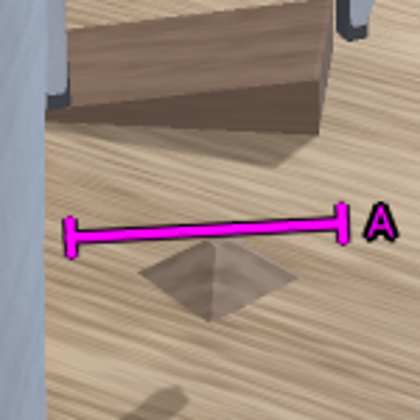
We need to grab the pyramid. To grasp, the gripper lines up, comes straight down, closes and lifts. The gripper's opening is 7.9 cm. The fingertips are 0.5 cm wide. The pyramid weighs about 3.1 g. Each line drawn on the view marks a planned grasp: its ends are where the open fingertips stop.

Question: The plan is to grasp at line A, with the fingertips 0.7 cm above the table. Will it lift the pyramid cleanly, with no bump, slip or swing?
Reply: No.
